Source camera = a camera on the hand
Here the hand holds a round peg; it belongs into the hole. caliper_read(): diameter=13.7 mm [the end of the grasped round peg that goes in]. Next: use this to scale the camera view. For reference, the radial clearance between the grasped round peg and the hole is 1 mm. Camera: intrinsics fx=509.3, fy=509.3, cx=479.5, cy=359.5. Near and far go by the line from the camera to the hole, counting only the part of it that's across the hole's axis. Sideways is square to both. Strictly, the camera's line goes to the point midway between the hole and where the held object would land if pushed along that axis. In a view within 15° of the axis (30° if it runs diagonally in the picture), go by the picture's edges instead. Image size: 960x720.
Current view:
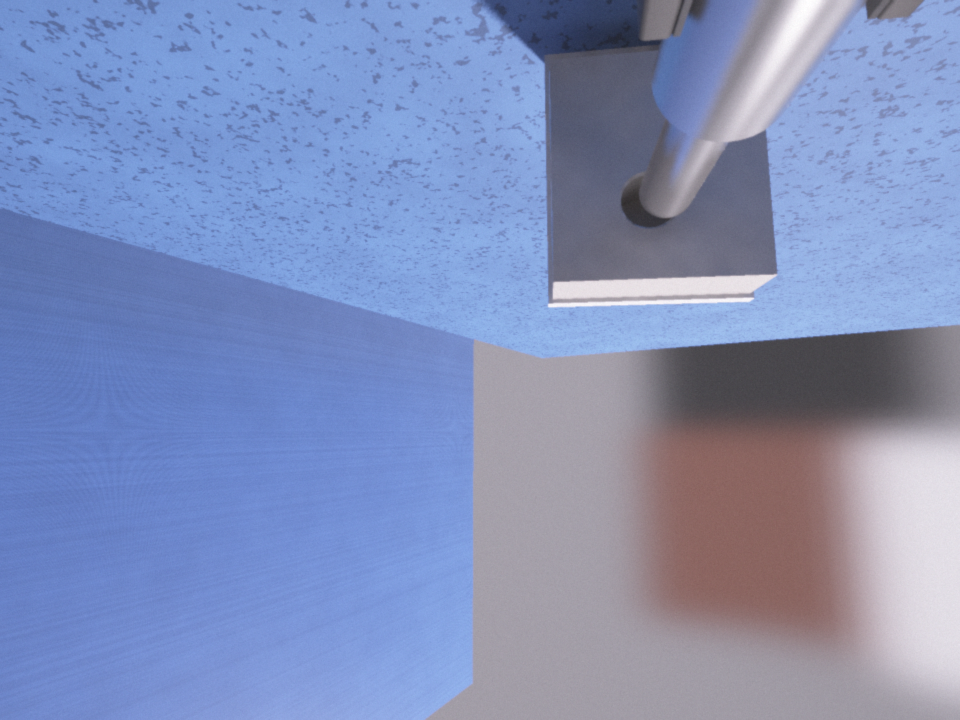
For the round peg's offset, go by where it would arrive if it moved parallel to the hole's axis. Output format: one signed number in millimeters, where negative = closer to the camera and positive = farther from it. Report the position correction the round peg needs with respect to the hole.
1.1
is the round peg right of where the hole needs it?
yes
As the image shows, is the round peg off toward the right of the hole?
Yes
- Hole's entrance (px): (649, 199)
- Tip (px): (665, 193)
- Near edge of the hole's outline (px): (638, 224)
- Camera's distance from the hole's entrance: 15.8 cm
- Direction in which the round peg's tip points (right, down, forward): [0.13, 0.14, 0.98]
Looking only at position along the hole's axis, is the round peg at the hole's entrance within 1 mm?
No
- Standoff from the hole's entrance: 8.6 mm
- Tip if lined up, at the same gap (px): (656, 185)
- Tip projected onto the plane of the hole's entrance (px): (658, 207)
